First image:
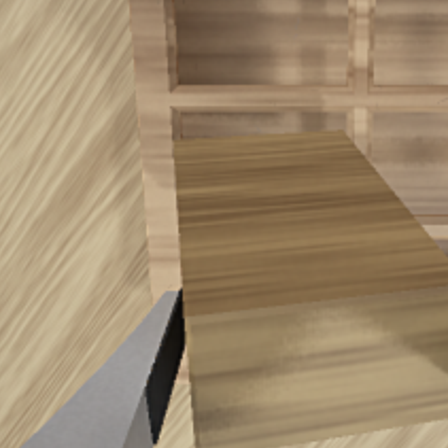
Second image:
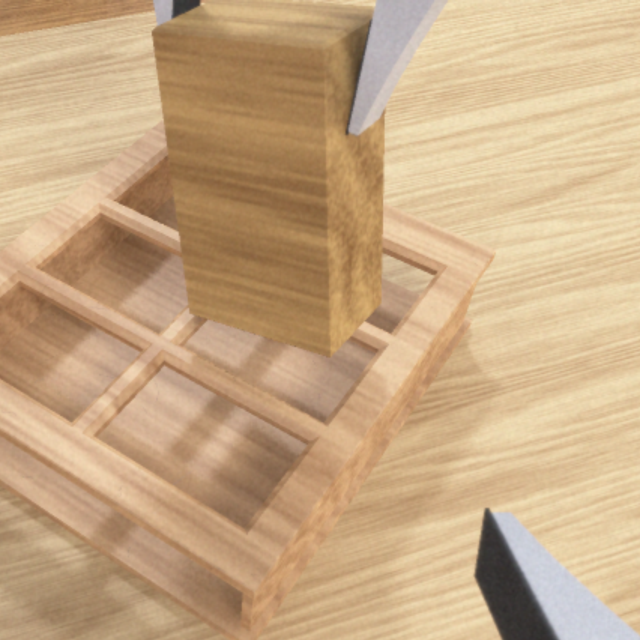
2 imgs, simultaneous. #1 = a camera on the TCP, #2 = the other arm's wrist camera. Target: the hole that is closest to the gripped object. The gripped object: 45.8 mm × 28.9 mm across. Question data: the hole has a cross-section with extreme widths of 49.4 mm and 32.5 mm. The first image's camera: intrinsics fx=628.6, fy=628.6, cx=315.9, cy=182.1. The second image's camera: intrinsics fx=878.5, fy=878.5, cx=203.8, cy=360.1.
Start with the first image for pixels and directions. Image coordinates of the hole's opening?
[263, 166]
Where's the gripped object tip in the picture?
[260, 182]
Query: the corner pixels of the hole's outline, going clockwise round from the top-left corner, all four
[177, 112], [347, 112], [346, 218], [183, 218]
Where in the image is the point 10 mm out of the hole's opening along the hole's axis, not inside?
[261, 175]
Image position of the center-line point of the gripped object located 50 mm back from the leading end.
[295, 277]
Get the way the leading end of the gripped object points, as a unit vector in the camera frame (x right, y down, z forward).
[-0.22, -0.39, 0.89]
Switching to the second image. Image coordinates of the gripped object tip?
[284, 310]
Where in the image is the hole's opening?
[279, 342]
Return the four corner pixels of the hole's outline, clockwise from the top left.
[239, 276], [380, 345], [324, 418], [178, 340]
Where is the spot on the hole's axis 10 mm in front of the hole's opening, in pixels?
[281, 319]
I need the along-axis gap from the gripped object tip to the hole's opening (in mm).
12.4 mm
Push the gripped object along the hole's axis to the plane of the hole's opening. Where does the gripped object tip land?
[281, 339]
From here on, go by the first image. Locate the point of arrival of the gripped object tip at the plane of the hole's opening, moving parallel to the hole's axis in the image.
[264, 171]
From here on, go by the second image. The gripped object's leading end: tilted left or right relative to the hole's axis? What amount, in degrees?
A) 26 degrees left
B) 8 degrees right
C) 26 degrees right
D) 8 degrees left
B
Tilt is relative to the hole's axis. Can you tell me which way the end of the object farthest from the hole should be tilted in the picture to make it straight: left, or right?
Right
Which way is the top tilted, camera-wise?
Away from the camera.
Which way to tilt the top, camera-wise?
Toward the camera.
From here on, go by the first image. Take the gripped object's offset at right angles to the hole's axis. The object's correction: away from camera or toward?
Toward the camera.
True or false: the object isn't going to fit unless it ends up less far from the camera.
True
